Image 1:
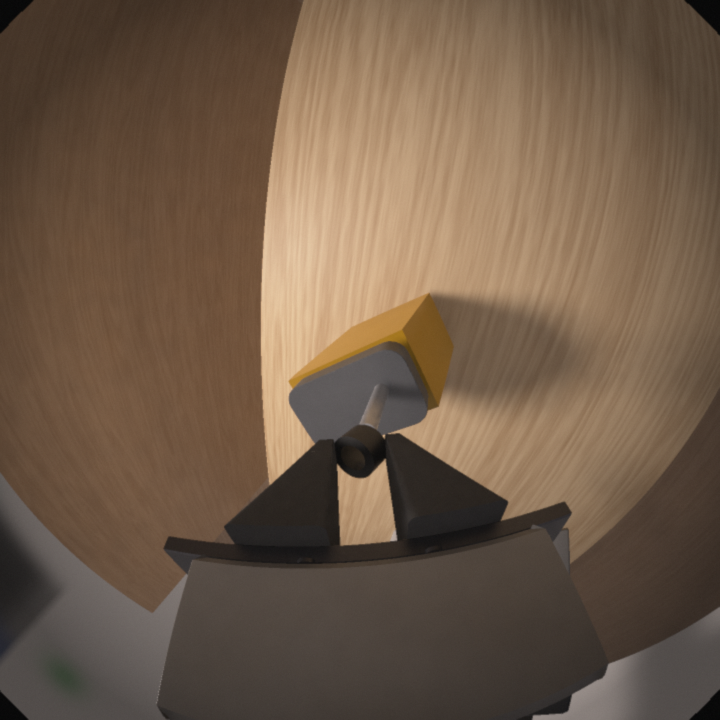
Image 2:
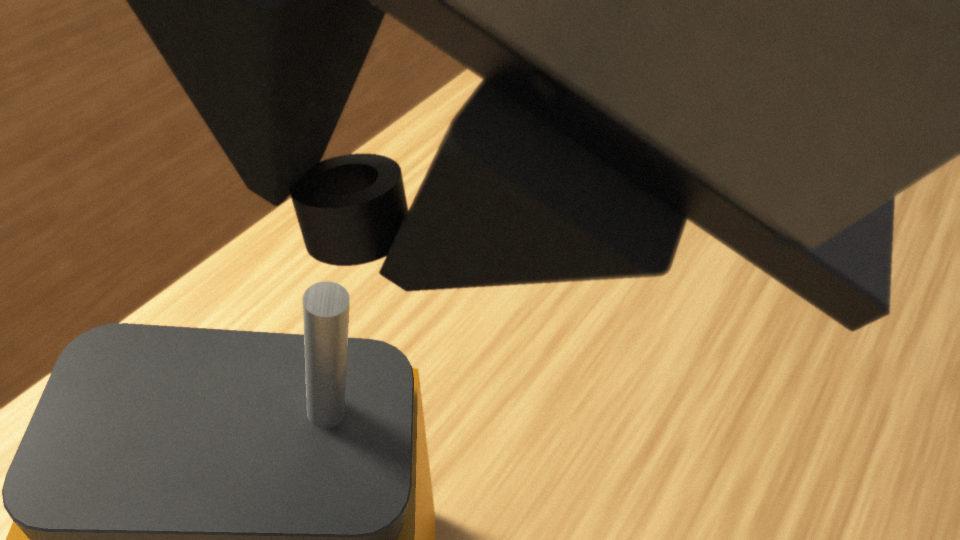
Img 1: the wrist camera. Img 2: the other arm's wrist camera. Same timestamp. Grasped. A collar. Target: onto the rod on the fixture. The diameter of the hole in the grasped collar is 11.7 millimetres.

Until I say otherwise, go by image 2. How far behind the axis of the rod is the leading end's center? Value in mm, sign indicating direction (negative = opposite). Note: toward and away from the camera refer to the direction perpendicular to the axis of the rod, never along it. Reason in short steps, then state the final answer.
Image 2: leading end at [359, 235], rod at [326, 298]
Image 1: leading end at [367, 444], rod at [366, 431]
Let g be the gap along the axis, d the offset away from image 2's camera, and s the offset to the right in image 2
s ≈ 5.9 mm
In image 2 it looks 11.8 mm out along the axis: 0.63 g + 0.78 d - 0.03 s = 11.8
In image 1 it looks 5.4 mm out along the axis: 0.59 g - 0.53 d - 0.6 s = 5.4
Solving: g = 16.8 mm, d = 1.8 mm
=> 1.8

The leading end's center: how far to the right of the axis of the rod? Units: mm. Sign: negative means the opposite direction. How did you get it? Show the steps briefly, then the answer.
Leading end at [359, 235], rod at [326, 298]
Gap along the axis ≈ 16.7 mm
Pushed straight on, it lands at [355, 292]
Its miss has a component of 29.4 px to the right
Scale that way ≈ 5.0 px/mm
Offset = 29.4 / 5.0 = 5.9 mm
=> 5.9

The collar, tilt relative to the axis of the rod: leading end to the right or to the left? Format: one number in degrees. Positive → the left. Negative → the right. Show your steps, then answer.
Leading end at [359, 235]
10 mm back along its center line: [348, 189]
If it were straight, that would be at [361, 196]
The difference has a component of 13.1 px to the left
At about 5.72 px/mm, that's 13.1 / 5.72 = 2.3 mm
Its rear end leans asin(2.3 / 10) = 13° that way, so its leading end points to the right
=> -13

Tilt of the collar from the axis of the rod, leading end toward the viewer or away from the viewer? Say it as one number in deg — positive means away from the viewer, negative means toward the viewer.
-14

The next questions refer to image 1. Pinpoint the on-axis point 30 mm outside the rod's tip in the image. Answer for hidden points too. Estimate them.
[351, 471]

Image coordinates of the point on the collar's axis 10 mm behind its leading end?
[355, 455]

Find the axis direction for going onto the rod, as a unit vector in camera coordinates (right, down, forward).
[0.23, -0.36, 0.90]

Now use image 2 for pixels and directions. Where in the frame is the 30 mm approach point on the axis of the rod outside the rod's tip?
[326, 188]

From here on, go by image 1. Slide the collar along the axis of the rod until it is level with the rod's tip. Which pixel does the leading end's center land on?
[374, 424]

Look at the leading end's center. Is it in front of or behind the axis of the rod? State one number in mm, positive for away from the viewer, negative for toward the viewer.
-5.6

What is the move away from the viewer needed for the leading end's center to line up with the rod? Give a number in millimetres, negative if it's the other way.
5.6
